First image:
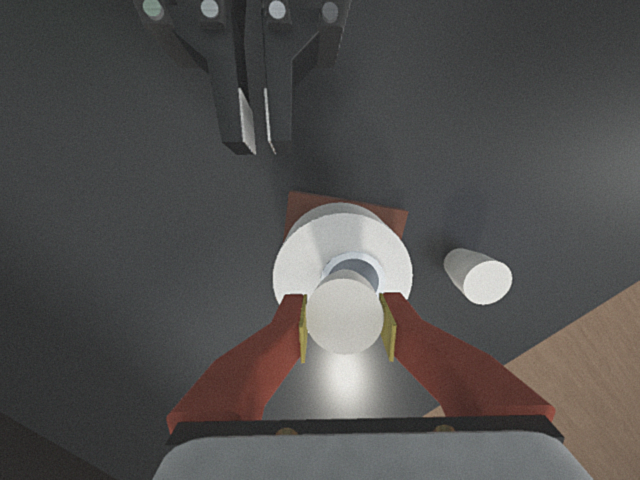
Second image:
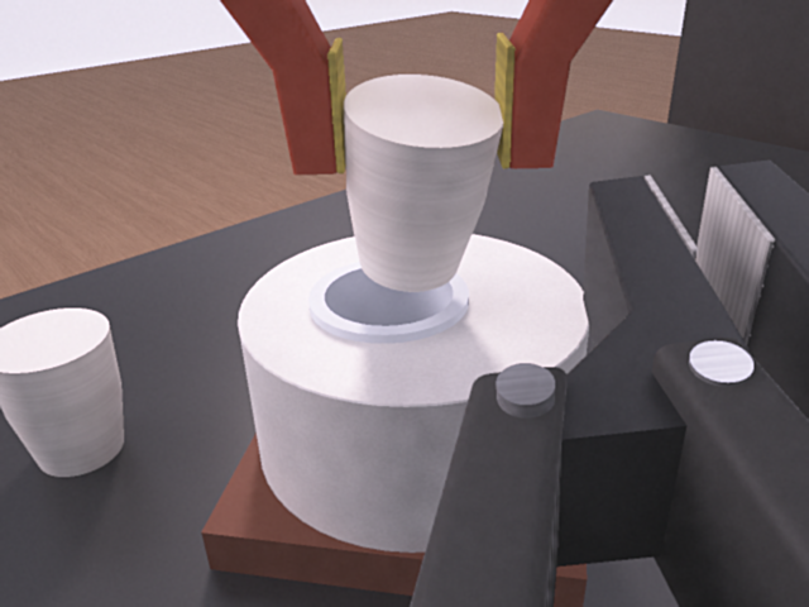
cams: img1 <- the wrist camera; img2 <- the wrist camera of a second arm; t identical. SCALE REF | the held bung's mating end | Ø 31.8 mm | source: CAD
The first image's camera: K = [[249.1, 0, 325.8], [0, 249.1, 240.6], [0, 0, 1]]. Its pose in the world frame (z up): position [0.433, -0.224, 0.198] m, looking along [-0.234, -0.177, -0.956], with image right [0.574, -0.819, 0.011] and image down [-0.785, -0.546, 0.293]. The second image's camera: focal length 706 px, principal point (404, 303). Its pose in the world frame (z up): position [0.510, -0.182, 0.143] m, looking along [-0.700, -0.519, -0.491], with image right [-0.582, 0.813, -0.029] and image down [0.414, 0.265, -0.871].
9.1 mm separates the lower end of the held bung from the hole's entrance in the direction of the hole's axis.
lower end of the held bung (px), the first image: (345, 290)
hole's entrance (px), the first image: (352, 283)
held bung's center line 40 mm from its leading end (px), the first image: (343, 317)
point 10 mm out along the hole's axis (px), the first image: (354, 290)
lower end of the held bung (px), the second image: (408, 259)
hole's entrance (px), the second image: (388, 292)
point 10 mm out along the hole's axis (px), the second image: (387, 256)
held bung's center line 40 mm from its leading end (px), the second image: (424, 108)
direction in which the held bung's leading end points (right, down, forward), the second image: [-0.08, 0.75, 0.65]
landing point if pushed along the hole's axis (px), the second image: (409, 292)
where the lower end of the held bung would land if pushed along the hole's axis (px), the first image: (344, 283)
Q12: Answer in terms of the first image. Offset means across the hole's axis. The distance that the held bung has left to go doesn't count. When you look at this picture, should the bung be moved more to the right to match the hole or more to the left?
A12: right
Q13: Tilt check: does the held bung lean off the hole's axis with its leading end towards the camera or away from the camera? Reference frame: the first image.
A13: away
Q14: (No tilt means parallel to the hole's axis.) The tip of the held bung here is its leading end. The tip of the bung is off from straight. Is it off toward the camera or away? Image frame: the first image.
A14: away
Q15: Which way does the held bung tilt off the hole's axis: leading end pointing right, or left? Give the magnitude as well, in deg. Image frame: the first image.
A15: right, 4 degrees
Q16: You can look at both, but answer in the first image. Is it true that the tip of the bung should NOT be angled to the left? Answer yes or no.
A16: no
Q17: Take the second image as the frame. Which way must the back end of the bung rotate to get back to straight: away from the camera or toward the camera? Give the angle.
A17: Away from the camera, 12°
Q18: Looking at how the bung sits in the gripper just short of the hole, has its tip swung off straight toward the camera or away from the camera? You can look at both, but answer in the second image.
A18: Its tip has swung 12° away from the camera.
